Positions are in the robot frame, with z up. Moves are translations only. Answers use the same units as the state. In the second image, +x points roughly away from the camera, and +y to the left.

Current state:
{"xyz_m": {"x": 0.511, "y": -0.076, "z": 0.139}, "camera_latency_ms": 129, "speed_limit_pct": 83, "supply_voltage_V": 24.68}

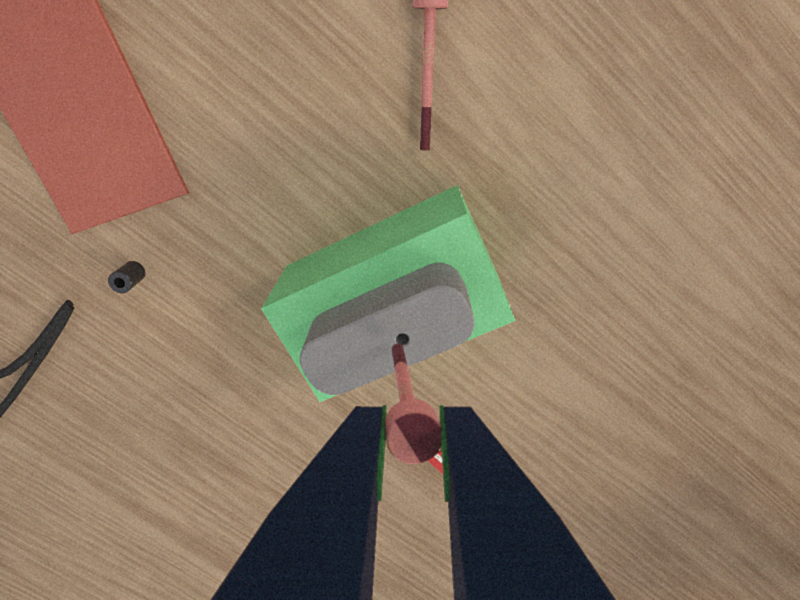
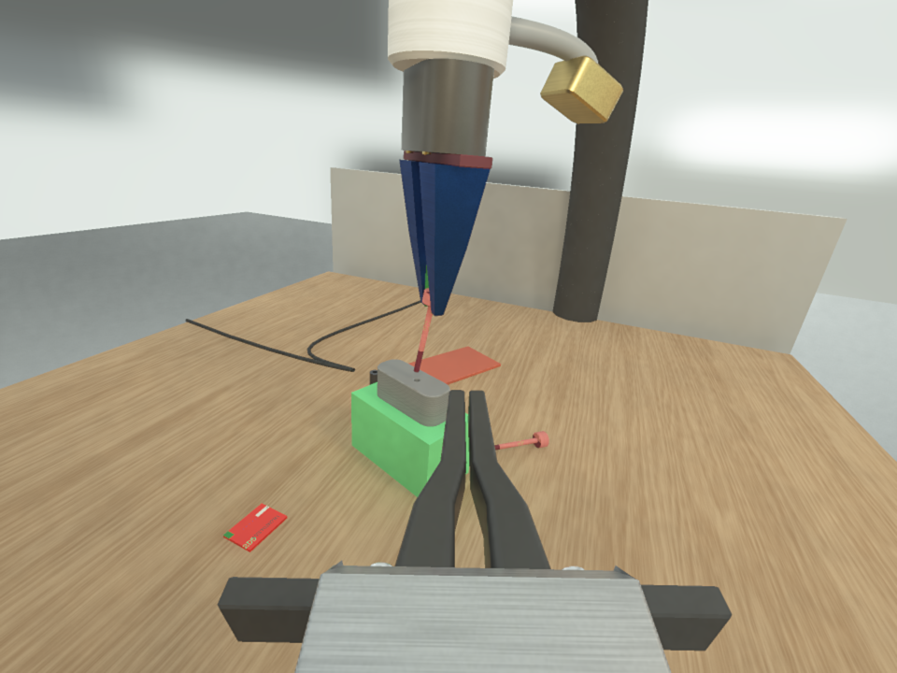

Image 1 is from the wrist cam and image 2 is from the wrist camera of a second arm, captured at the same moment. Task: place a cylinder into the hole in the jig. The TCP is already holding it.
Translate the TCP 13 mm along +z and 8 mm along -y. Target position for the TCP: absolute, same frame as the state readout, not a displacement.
{"x": 0.511, "y": -0.084, "z": 0.152}
